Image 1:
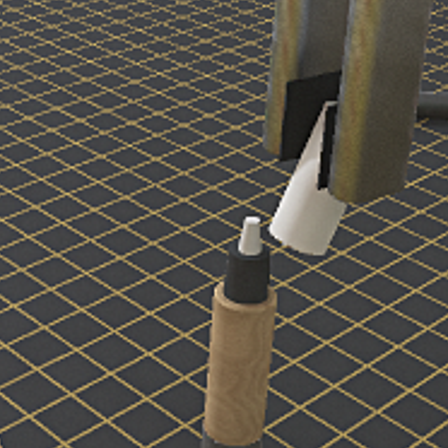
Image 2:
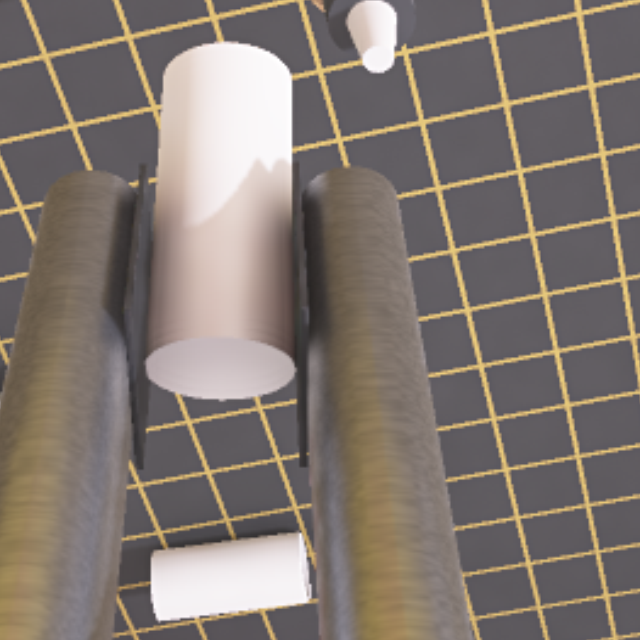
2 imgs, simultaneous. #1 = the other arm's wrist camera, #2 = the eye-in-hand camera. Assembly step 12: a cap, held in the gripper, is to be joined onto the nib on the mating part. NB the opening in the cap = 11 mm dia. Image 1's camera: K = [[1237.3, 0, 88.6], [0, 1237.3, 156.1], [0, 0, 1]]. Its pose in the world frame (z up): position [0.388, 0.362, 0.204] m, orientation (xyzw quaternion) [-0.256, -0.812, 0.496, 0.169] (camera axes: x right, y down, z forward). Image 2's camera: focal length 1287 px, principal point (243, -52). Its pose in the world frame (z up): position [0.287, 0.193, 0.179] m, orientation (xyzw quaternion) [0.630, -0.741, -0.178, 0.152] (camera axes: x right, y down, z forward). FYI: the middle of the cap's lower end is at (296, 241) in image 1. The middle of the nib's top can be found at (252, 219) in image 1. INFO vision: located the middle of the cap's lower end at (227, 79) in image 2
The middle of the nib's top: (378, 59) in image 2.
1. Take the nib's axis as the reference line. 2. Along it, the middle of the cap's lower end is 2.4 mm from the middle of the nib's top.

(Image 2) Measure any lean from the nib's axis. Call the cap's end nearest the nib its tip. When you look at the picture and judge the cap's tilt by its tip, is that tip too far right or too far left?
The tip is too far right.
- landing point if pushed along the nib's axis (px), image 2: (227, 66)
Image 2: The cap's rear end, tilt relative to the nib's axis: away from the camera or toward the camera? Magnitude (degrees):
21° away
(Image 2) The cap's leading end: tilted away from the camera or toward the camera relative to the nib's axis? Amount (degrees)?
21° toward
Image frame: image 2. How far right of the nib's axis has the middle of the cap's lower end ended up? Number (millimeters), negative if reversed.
-15
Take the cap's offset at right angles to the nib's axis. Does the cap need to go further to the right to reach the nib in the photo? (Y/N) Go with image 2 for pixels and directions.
Y
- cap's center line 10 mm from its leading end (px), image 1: (315, 199)
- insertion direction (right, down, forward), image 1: [-0.02, 0.89, 0.45]
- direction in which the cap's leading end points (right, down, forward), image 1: [-0.35, 0.89, 0.28]
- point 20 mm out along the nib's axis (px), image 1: (259, 138)
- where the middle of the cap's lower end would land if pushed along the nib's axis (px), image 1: (295, 251)
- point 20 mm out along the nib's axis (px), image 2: (399, 180)
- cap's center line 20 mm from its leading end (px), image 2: (222, 261)
